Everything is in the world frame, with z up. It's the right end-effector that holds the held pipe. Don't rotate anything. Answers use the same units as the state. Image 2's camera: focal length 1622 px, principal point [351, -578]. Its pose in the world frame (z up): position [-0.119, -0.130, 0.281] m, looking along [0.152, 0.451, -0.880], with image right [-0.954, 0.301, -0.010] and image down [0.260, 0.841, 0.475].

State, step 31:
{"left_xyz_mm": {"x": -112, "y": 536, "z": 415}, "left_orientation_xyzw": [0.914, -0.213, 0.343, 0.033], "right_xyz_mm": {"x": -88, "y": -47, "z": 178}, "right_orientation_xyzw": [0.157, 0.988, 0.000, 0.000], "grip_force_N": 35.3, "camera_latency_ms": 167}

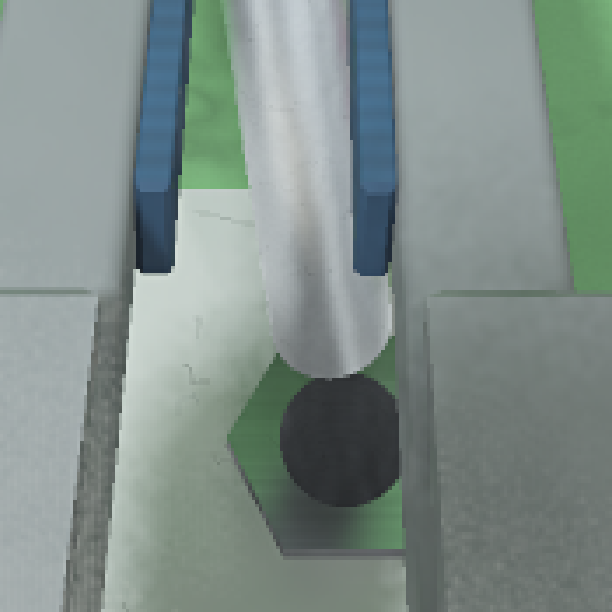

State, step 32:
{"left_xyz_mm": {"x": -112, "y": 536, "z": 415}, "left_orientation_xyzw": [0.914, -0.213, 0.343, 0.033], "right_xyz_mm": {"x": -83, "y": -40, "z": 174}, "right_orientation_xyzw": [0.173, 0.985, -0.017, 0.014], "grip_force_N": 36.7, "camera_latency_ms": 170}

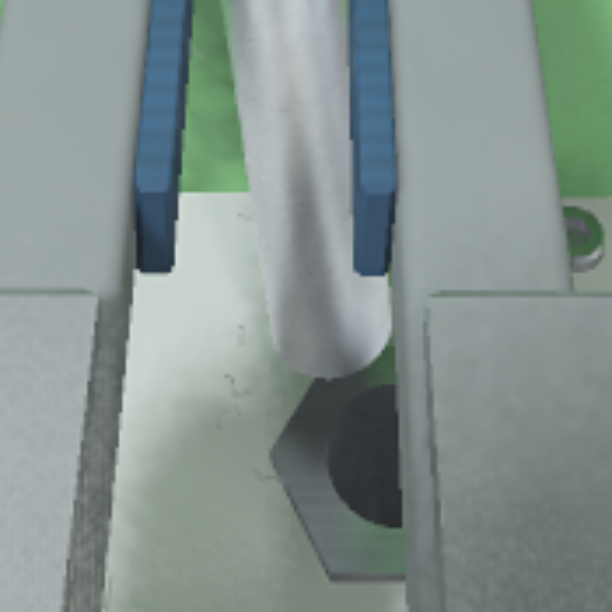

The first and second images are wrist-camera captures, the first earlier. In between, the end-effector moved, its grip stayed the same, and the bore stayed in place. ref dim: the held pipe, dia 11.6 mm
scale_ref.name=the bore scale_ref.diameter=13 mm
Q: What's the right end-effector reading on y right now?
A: -40
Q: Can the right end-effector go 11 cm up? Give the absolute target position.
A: {"x": -83, "y": -40, "z": 284}
